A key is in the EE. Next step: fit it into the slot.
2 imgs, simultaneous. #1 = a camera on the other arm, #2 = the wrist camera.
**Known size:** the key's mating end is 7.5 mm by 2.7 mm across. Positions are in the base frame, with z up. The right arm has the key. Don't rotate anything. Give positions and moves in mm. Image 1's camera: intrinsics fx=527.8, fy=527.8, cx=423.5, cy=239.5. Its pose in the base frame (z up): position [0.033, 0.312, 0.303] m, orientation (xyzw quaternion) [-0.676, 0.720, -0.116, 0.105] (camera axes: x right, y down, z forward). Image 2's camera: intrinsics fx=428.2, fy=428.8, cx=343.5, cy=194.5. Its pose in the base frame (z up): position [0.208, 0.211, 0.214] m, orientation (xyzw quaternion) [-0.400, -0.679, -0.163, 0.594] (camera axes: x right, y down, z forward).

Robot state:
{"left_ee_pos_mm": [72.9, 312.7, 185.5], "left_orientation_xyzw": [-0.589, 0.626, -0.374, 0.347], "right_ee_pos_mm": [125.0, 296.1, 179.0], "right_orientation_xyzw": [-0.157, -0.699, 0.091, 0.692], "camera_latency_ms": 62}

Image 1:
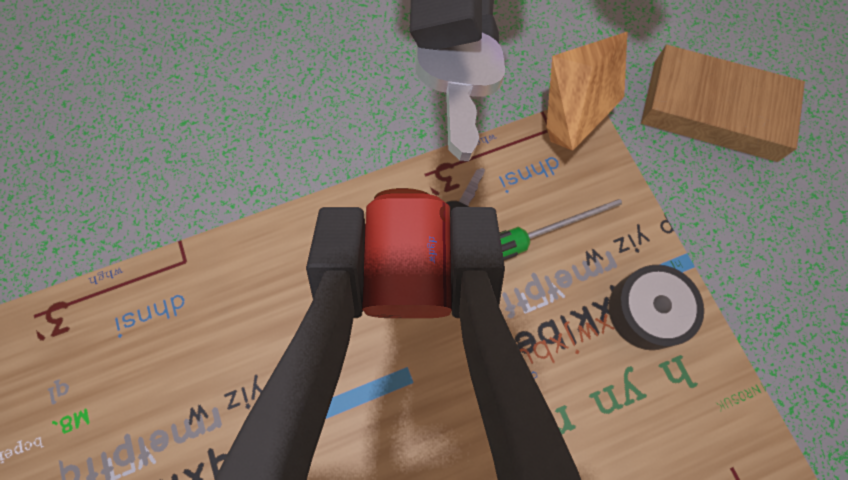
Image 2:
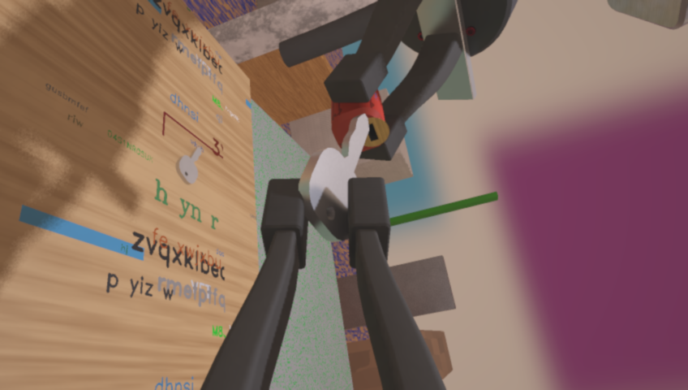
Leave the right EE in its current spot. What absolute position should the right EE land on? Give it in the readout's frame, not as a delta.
[125.0, 296.1, 179.0]

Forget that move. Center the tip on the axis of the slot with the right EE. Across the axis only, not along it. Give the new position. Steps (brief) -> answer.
Now at [125.0, 296.1, 179.0]
Move by [0.9, 14.4, -0.7]
x: 125.0 + 0.9 = 125.9
y: 296.1 + 14.4 = 310.5
z: 179.0 - 0.7 = 178.3
Answer: [125.9, 310.5, 178.3]
